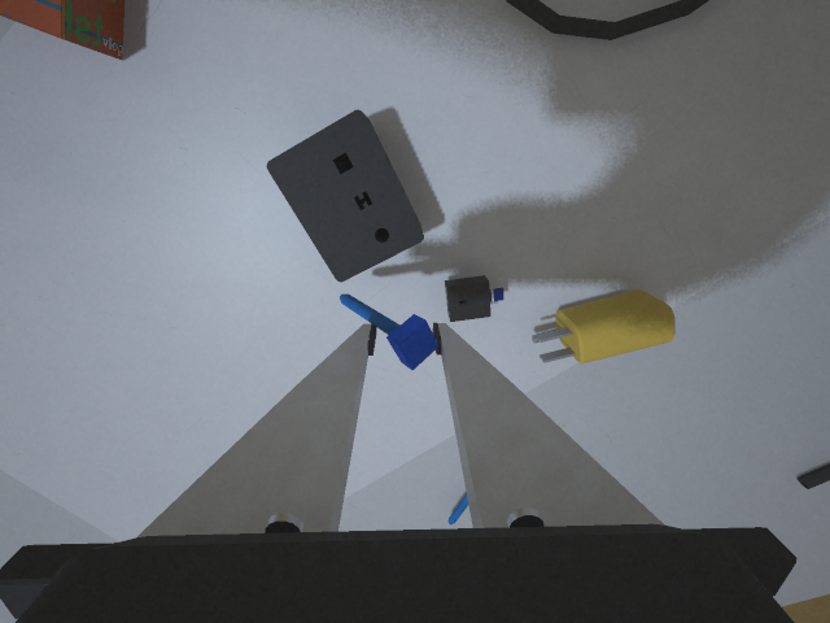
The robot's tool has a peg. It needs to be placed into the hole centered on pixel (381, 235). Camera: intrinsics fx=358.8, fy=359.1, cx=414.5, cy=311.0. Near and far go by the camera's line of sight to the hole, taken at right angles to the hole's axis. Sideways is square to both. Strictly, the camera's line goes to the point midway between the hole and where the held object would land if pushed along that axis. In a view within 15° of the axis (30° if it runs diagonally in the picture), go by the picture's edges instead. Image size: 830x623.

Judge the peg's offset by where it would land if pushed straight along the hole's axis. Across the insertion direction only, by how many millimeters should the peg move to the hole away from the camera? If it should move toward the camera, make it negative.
-33.7 mm
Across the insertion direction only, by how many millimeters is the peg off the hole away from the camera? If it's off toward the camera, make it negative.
+33.7 mm
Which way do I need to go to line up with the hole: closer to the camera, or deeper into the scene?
Closer to the camera.
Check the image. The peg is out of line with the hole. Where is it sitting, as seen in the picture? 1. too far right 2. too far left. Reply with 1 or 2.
2
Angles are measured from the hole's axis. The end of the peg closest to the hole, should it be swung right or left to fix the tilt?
It should be swung right.
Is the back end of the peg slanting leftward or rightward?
It slants rightward.
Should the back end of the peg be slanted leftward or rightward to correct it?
It should be slanted leftward.
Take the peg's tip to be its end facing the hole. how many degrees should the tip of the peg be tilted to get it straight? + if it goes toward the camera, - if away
+16.1°
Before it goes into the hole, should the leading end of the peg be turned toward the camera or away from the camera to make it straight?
toward
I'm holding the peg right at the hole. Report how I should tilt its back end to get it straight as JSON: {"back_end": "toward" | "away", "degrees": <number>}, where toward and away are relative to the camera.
{"back_end": "away", "degrees": 16.1}
